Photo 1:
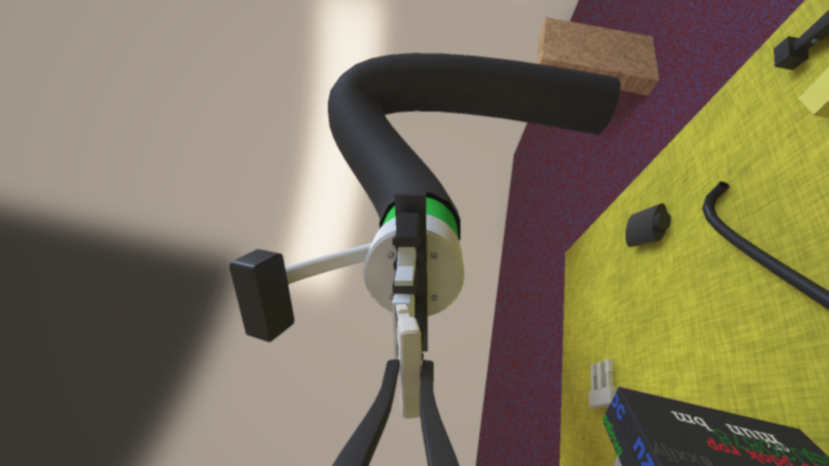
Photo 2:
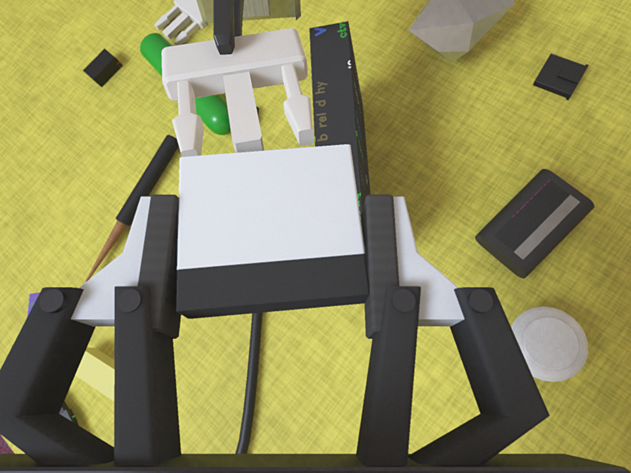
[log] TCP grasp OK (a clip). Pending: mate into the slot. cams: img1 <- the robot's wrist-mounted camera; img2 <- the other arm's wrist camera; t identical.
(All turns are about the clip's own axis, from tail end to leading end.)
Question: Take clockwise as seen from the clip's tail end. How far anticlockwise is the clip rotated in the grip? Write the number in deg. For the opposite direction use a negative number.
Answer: 0.7
